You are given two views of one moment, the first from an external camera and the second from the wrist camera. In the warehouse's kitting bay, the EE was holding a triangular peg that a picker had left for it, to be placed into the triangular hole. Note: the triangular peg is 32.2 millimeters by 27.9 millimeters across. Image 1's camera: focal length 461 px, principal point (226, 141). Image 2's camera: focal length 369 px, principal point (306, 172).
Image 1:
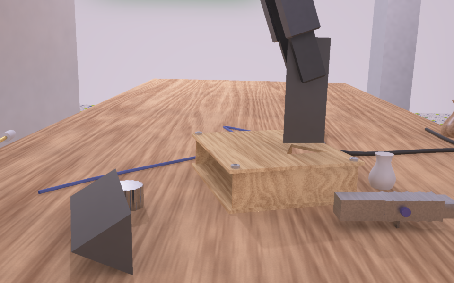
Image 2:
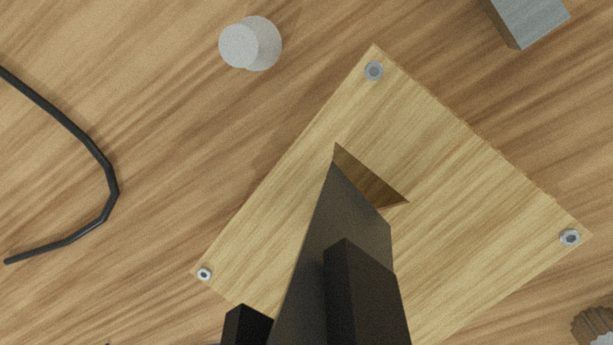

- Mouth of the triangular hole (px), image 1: (302, 149)
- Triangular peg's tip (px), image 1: (300, 140)
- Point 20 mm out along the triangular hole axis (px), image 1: (303, 124)
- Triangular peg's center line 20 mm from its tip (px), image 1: (301, 115)
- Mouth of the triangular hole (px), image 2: (354, 191)
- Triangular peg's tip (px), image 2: (341, 208)
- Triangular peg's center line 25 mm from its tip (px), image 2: (334, 245)
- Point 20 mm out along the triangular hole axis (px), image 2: (351, 216)
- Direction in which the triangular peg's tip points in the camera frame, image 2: [0.18, -0.36, 0.92]
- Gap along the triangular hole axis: 6 mm
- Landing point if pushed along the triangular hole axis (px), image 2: (343, 200)
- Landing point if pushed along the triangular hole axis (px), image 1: (299, 148)
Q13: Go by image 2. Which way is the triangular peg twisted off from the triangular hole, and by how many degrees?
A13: Clockwise, 9.8°
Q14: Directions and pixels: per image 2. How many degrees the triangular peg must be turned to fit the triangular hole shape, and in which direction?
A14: 9.8° counterclockwise
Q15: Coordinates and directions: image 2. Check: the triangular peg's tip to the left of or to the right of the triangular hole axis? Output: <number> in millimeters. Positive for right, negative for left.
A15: -4
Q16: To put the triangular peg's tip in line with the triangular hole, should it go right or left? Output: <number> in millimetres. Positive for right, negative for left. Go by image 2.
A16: 4
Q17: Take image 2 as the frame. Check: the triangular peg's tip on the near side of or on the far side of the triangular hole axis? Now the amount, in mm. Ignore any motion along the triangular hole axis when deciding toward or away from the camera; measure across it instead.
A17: 4 mm to the far side
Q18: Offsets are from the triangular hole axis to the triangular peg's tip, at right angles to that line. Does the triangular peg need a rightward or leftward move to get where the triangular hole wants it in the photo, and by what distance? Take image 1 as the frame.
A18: Rightward, 2 mm
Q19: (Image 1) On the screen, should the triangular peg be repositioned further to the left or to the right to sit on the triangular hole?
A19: It should be repositioned further to the right.
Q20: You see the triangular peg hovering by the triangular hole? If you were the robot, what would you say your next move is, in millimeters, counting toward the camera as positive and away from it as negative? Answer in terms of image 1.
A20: +5 mm
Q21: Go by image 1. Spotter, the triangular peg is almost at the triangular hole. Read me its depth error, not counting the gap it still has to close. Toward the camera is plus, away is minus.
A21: -5 mm
